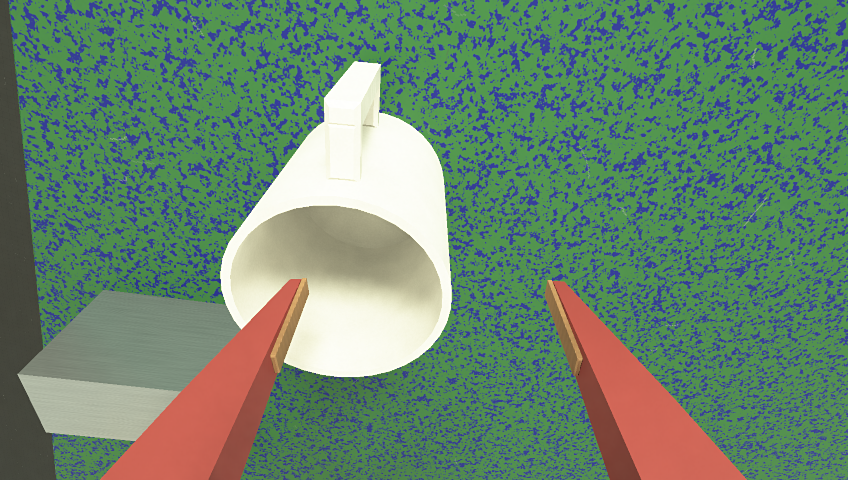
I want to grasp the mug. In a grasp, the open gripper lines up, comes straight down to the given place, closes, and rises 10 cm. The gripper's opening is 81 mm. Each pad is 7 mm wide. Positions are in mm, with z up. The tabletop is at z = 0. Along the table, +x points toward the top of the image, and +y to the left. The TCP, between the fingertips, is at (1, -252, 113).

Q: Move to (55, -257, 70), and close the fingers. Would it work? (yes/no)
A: no

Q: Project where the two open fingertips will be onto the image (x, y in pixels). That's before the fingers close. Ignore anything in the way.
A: (330, 90) and (555, 92)

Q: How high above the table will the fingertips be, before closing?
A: 70 mm

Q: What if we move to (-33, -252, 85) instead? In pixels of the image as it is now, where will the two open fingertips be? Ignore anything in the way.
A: (334, 307) and (519, 308)

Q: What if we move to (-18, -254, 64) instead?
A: (342, 253) and (519, 254)

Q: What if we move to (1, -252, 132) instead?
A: (293, 323) and (559, 325)

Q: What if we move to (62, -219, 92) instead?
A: (189, 84) and (451, 85)
